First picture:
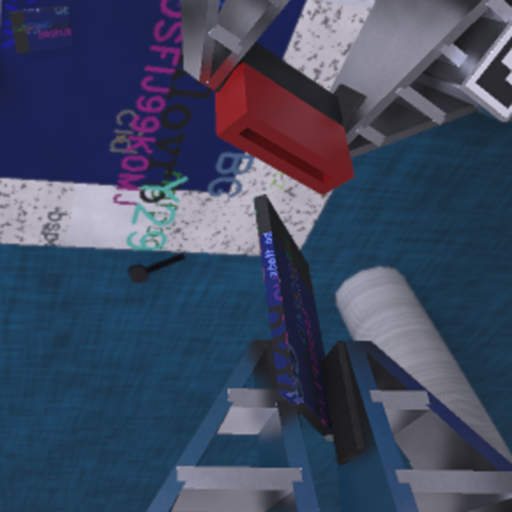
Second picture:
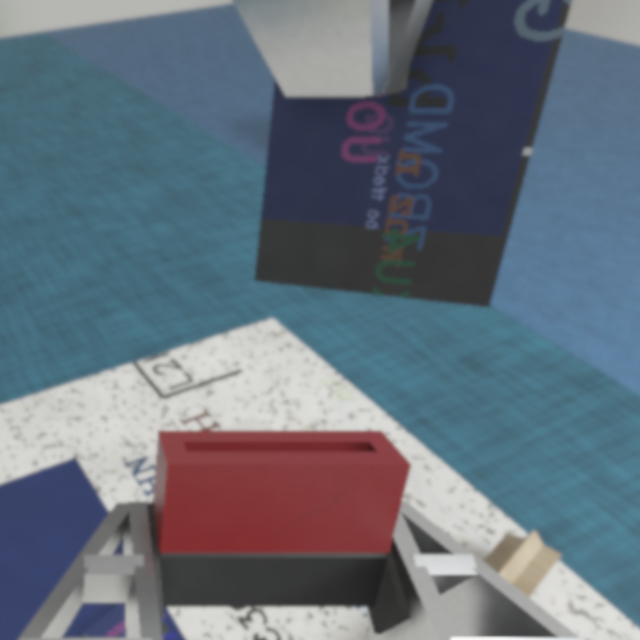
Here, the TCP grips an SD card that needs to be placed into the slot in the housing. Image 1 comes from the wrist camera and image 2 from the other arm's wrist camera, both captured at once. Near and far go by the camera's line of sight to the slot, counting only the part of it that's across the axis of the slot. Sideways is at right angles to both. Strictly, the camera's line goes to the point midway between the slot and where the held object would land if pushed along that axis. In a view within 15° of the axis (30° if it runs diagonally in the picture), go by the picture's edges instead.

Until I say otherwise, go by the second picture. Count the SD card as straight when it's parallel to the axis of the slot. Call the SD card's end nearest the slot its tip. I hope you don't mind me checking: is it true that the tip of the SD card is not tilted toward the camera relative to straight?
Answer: Yes
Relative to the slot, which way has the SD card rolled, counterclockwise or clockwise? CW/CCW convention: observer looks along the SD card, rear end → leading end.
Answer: clockwise
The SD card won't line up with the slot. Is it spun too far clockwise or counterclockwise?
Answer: It's spun 26° too far clockwise.
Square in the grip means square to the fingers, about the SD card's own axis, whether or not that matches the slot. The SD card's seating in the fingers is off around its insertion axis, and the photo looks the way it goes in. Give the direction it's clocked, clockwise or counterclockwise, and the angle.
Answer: counterclockwise, 29°
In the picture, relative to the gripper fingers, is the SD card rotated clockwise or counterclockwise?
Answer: It's rotated counterclockwise.
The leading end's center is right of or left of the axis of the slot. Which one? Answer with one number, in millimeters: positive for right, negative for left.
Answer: 6.3
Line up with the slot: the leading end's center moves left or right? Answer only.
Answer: left
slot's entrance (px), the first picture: (287, 157)
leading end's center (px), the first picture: (282, 232)
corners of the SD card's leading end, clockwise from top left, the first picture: (252, 196), (265, 192), (308, 262), (296, 265)
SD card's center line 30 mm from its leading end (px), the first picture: (310, 405)
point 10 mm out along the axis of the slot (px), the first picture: (292, 197)
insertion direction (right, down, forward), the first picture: [0.07, -0.81, 0.58]
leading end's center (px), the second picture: (364, 291)
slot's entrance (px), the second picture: (279, 446)
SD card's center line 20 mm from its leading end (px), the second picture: (398, 101)
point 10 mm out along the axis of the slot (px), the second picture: (290, 376)
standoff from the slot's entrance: 21.6 mm
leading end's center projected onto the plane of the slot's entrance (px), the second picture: (332, 454)
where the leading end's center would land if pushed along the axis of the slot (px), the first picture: (272, 139)
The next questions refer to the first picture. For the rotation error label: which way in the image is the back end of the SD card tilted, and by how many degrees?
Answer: Right, 2°
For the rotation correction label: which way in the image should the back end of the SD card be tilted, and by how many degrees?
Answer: Left, 2°
